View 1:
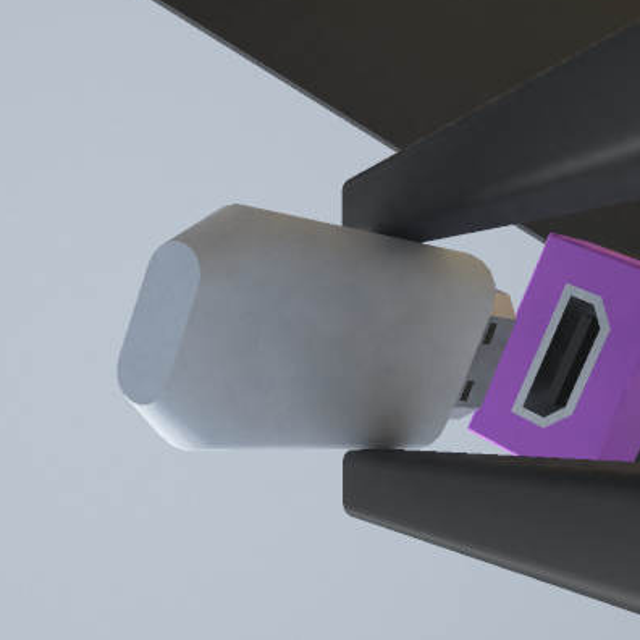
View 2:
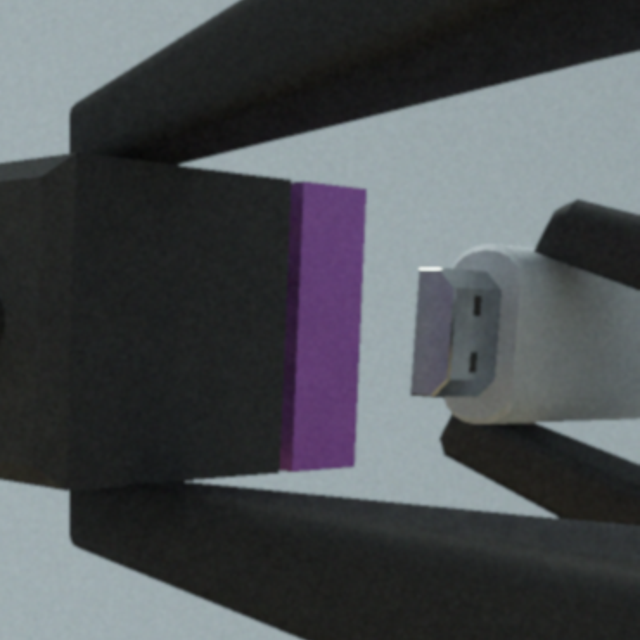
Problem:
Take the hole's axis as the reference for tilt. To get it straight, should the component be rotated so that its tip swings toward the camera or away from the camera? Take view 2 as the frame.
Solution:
Toward the camera
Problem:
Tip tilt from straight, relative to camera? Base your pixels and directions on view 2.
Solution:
2° away from the camera.
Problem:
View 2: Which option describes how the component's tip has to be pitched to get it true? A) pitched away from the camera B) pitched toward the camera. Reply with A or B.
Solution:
B
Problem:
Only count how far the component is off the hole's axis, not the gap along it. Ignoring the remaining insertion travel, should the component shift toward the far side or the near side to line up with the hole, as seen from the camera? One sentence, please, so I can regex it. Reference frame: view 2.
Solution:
It should shift toward the far side.
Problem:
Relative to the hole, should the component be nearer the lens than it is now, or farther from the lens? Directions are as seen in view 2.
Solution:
Farther
